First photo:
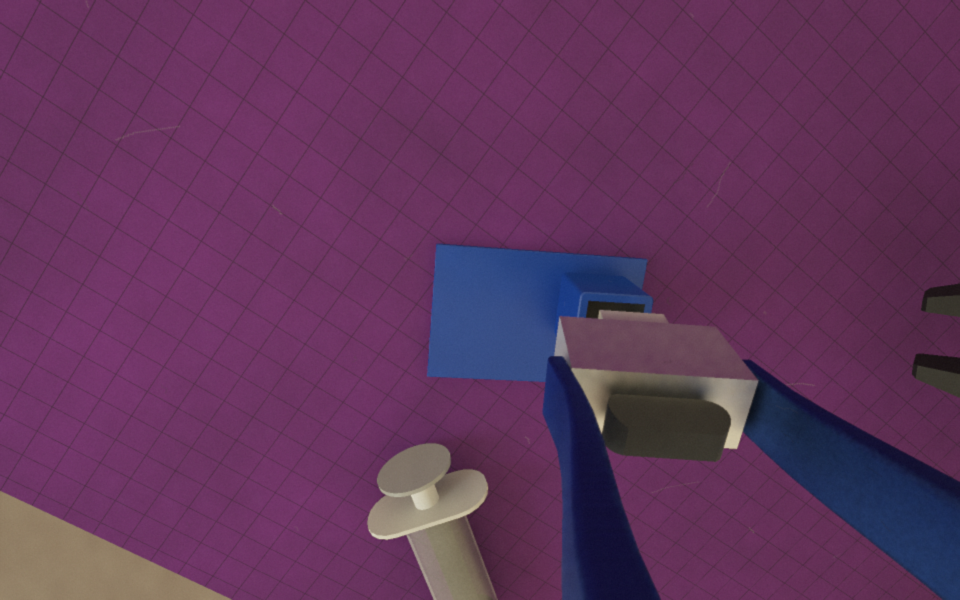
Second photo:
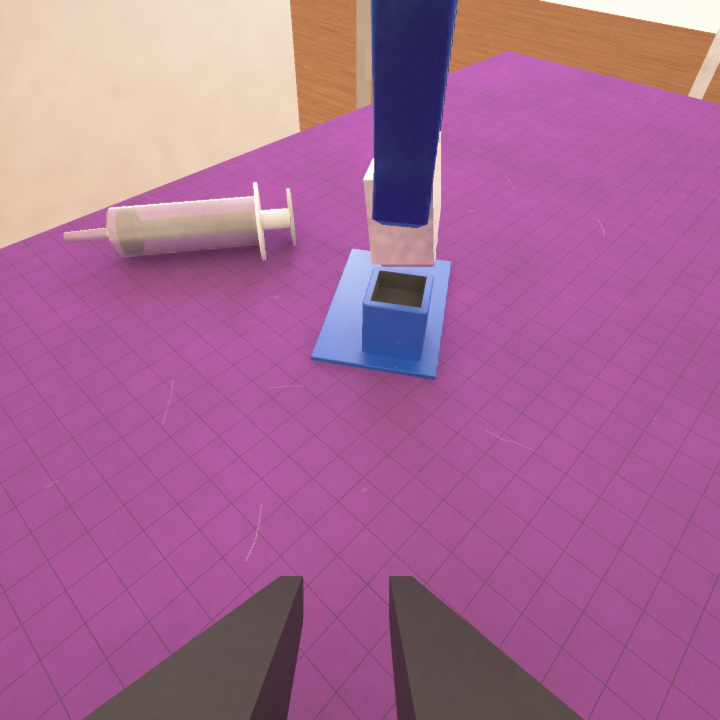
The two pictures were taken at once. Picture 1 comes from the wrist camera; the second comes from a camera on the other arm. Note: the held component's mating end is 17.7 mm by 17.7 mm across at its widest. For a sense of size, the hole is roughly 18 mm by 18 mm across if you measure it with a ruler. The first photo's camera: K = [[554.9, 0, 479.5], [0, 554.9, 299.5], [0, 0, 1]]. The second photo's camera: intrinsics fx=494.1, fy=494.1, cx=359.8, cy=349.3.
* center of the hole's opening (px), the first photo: x=612, y=330
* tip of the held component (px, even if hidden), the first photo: x=625, y=338
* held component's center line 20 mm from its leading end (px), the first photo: x=642, y=376
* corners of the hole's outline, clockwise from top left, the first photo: x=588, y=300, x=645, y=304, x=635, y=358, x=579, y=355
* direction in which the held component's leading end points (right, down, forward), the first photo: [0.03, -0.41, 0.91]
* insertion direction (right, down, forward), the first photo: [-0.09, -0.29, 0.95]
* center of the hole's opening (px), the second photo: x=399, y=288
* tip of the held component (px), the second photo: x=410, y=254
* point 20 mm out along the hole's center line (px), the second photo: x=403, y=241
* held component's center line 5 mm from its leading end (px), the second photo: x=409, y=241
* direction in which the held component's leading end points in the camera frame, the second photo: [0.10, 0.78, 0.62]
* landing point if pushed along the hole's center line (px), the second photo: x=406, y=287
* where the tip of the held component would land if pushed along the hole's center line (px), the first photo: x=609, y=322
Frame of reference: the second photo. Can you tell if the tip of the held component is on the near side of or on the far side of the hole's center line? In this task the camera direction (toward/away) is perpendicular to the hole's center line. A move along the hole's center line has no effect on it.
far side
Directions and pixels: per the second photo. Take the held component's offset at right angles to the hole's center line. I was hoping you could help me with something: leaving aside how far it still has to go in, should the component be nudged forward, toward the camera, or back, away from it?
forward
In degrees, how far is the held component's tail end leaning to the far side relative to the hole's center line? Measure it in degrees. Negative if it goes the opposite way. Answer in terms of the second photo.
7
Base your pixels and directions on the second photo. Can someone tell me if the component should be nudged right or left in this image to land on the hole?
It should be nudged left.
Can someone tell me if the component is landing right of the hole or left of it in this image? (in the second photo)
It's landing right of it.
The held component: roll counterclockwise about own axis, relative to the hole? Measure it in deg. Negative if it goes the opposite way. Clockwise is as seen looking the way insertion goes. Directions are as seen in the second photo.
2
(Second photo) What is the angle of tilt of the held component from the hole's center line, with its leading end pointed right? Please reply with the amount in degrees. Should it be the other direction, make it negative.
7
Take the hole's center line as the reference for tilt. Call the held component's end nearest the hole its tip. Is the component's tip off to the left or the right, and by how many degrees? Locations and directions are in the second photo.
The right, 7°
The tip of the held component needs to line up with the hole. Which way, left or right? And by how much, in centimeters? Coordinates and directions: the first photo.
0.10 cm right
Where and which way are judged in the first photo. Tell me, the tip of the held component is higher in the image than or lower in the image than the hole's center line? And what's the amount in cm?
0.26 cm higher
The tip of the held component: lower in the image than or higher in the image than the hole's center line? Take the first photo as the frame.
higher
